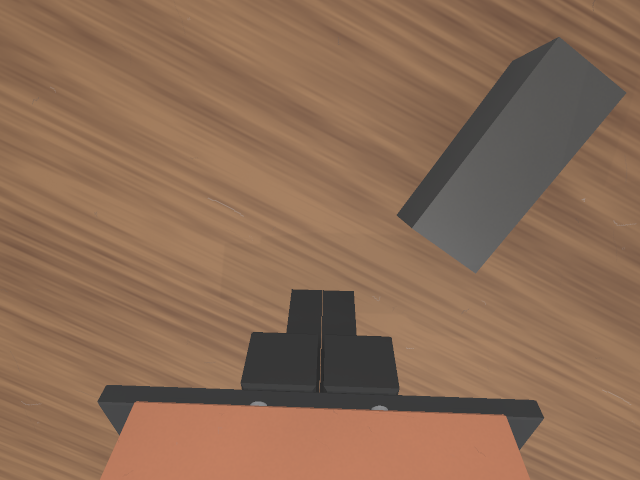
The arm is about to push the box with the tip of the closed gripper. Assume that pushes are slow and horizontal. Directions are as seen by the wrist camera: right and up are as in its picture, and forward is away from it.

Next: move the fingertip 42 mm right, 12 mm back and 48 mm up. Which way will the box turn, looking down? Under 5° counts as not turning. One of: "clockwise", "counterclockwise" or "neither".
clockwise
